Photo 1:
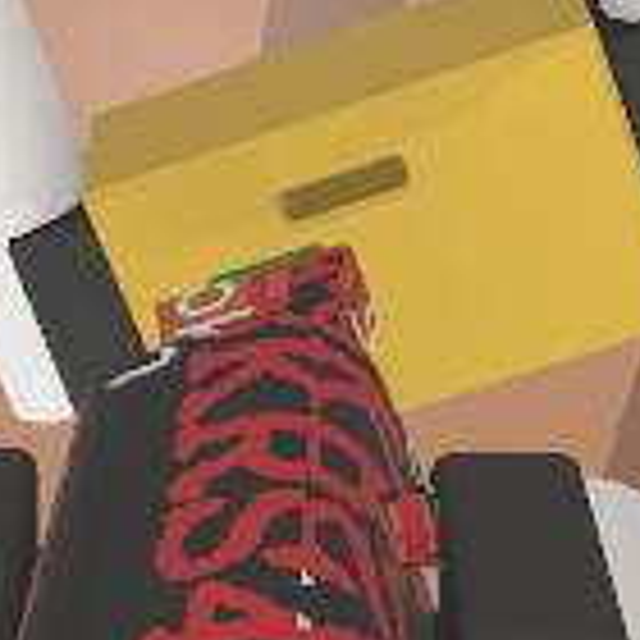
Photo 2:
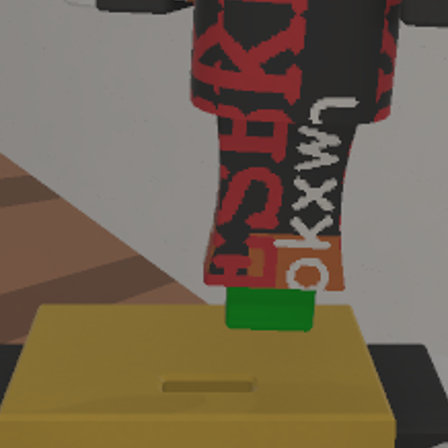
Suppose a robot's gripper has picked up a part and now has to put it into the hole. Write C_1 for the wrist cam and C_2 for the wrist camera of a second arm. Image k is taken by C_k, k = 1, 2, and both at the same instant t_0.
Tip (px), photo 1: (270, 272)
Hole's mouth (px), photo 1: (344, 192)
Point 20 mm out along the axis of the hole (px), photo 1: (359, 323)
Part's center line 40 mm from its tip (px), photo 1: (235, 601)
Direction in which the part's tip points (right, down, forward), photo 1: [0.09, -0.26, 0.96]
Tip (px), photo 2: (268, 325)
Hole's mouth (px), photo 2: (207, 383)
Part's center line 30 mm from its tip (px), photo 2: (288, 63)
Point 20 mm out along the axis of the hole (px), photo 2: (208, 212)
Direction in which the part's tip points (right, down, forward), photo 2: [-0.05, 0.97, 0.24]
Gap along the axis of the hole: 6 mm
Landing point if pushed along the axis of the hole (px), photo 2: (267, 376)
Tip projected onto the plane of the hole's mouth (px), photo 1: (268, 234)

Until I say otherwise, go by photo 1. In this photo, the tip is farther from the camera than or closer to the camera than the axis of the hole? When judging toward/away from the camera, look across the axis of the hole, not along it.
Farther

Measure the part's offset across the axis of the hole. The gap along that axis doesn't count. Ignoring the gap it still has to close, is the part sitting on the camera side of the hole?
No

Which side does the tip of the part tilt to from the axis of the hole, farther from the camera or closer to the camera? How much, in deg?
Farther, 1.9 deg

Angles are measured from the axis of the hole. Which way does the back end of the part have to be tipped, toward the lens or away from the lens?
Away from the lens

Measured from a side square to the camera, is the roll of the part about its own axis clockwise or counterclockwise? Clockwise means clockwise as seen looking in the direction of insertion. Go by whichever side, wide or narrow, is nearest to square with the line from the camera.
Counterclockwise

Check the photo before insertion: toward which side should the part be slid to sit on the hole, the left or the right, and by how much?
The right, 6 mm

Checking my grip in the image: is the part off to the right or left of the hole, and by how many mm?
Left, 6 mm

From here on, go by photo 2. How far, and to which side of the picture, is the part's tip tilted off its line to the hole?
3.0° to the left

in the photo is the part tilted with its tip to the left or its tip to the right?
left
